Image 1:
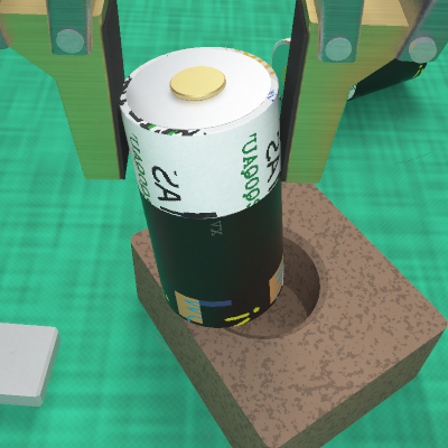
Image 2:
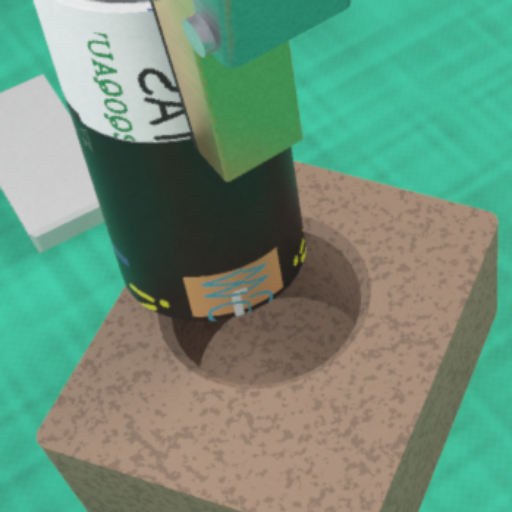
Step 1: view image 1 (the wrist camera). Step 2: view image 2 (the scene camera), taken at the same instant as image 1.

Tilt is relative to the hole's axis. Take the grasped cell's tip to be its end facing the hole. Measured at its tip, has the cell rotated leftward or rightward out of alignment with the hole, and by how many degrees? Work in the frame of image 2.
Leftward, 4°

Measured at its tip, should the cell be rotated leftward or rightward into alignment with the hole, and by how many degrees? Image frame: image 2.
Rightward, 4°

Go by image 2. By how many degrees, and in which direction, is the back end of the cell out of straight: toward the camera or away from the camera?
8°, away from the camera

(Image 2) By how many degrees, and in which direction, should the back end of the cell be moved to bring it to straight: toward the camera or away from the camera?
8°, toward the camera

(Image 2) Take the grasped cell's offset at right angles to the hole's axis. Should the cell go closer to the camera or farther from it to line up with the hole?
Closer

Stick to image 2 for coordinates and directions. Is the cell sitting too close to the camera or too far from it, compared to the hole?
Too far

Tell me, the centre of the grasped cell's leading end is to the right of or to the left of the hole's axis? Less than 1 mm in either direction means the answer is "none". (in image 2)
left

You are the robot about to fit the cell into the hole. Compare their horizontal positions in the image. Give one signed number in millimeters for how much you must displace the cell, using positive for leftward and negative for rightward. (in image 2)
-6.3 mm
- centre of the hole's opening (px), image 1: (259, 275)
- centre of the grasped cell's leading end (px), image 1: (222, 277)
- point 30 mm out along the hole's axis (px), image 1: (269, 207)
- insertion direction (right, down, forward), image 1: [-0.05, 0.69, 0.73]
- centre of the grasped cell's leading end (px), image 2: (214, 255)
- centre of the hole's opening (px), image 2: (264, 296)
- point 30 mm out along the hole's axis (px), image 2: (233, 189)
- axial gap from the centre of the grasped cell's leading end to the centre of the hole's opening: 4.1 mm
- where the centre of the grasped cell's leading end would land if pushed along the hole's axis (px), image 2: (218, 268)
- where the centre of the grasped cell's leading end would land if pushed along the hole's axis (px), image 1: (222, 285)

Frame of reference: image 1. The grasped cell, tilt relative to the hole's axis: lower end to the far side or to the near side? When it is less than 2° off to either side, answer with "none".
near side

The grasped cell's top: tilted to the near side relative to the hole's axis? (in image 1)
no
